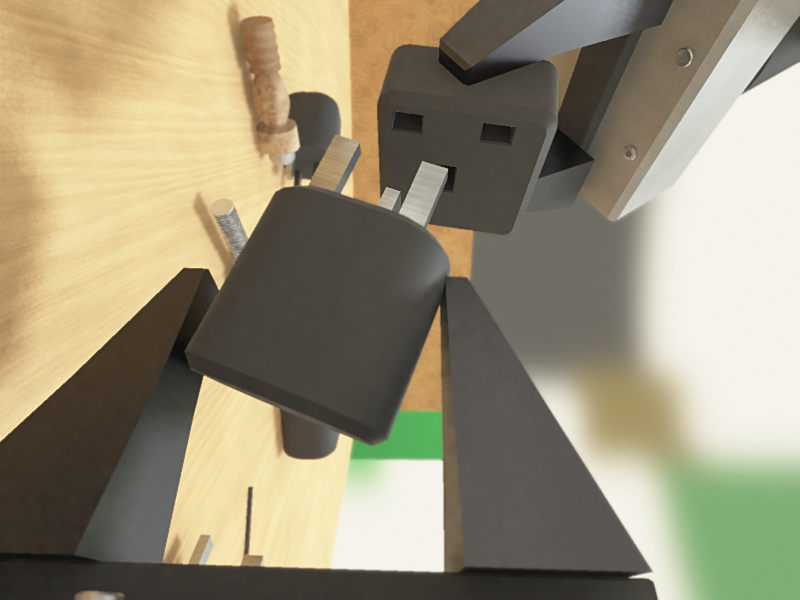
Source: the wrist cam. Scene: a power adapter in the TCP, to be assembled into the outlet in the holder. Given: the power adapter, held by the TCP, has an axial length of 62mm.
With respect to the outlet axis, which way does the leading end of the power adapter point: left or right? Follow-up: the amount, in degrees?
11° right
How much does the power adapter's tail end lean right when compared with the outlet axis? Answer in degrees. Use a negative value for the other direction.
-11
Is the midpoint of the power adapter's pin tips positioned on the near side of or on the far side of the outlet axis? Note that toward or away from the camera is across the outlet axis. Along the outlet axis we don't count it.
Far side
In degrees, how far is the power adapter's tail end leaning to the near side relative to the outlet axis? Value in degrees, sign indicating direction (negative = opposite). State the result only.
-10
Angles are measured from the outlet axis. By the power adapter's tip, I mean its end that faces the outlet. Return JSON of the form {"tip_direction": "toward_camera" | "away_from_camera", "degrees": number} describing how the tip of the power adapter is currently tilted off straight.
{"tip_direction": "toward_camera", "degrees": 10}
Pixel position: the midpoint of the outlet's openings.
[447, 158]
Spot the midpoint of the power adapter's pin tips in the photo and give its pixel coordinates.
[393, 179]
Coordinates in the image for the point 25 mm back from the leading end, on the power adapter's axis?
[354, 262]
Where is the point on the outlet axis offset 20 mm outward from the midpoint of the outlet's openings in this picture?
[437, 217]
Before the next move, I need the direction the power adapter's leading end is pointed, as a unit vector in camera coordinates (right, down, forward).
[0.36, -0.87, 0.32]
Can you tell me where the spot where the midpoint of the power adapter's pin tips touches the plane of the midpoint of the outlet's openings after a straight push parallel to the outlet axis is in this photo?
[399, 155]
